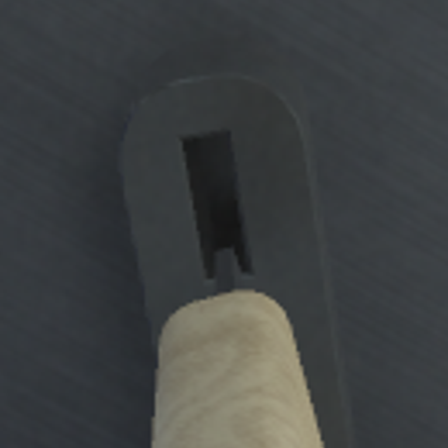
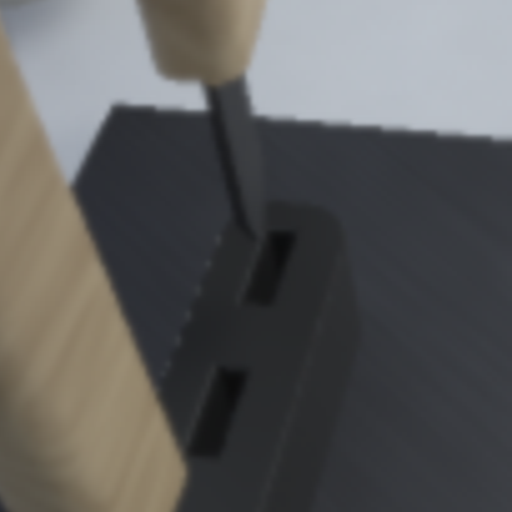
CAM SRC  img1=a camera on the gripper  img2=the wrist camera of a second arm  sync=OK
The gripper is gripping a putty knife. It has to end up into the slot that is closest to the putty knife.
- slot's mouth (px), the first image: x=215, y=208
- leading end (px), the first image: x=239, y=284
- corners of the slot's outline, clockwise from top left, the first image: x=181, y=141, x=225, y=134, x=248, y=274, x=205, y=280
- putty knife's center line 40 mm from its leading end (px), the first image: x=244, y=418
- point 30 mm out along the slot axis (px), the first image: x=203, y=286
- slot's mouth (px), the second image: x=268, y=264
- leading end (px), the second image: x=258, y=229
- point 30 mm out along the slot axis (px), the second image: x=230, y=118
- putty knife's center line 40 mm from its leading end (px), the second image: x=207, y=4
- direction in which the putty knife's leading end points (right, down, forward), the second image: [-0.03, 0.64, 0.77]
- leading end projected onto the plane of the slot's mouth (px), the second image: x=274, y=289
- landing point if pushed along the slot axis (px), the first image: x=242, y=249
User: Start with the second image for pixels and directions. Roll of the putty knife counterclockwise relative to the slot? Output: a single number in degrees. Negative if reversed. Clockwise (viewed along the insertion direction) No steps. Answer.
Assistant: 6
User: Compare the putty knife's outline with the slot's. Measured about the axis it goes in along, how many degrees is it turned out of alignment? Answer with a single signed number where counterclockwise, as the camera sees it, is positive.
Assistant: +6 degrees
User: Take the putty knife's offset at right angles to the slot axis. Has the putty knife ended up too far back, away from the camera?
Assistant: No
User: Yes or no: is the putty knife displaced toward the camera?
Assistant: Yes
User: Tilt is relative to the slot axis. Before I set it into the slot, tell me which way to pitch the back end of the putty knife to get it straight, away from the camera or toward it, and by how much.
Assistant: Away from the camera by 2°
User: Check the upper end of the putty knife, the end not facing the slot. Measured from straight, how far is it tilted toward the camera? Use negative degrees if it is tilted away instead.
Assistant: 2°
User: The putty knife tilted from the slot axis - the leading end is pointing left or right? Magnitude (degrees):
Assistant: left, 1 deg
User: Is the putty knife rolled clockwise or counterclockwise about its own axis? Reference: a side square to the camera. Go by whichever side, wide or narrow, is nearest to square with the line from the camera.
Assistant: clockwise
